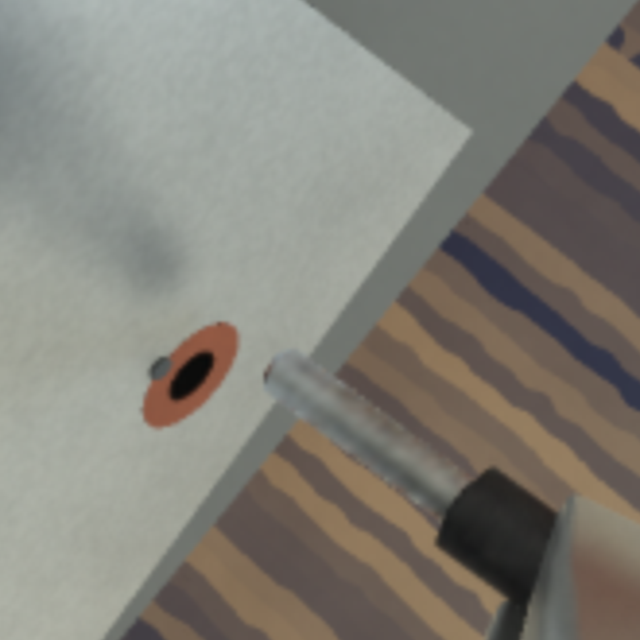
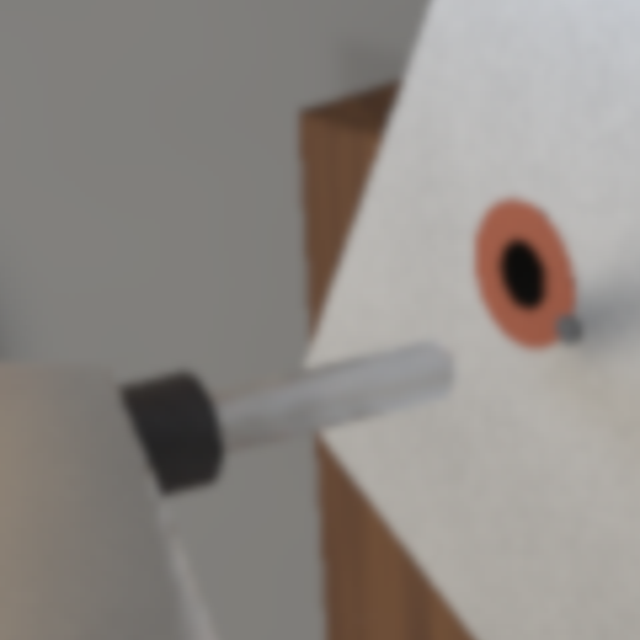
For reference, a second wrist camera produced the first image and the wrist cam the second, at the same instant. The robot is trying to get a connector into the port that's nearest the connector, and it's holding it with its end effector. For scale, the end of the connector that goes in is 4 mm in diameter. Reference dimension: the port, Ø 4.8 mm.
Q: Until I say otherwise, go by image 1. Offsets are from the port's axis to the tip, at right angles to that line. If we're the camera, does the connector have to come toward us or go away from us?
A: away from us

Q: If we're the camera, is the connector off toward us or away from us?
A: toward us

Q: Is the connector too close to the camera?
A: Yes.

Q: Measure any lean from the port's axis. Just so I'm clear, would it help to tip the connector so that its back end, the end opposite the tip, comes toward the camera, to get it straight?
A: Yes

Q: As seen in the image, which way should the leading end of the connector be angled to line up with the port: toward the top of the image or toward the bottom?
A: top

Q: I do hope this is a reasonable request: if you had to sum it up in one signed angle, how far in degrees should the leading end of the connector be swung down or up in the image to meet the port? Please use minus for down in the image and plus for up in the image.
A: +3°

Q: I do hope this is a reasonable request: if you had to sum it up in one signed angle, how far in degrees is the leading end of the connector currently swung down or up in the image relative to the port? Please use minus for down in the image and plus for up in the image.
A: -3°

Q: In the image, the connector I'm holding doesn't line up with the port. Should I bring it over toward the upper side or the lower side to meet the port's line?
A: lower

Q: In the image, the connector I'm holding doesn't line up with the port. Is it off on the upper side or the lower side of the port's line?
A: upper

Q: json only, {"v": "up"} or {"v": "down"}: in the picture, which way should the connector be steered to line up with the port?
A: {"v": "down"}
